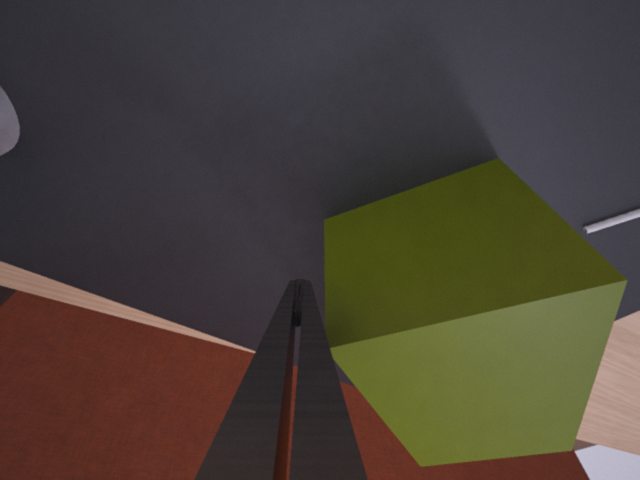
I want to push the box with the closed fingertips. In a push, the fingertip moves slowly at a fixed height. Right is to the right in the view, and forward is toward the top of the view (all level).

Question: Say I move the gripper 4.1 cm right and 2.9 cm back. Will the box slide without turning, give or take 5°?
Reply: Yes.

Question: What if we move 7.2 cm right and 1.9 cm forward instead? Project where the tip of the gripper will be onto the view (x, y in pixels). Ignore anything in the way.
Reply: (484, 255)

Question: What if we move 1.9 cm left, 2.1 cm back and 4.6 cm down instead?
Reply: (275, 250)

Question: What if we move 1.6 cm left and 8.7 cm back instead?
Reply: (280, 380)

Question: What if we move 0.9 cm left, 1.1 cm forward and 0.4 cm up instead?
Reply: (277, 277)

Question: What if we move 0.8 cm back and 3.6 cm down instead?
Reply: (304, 245)

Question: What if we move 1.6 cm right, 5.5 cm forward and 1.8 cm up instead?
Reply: (348, 200)

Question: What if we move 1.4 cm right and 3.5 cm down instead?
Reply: (330, 235)

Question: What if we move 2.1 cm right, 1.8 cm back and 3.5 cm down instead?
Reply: (343, 260)
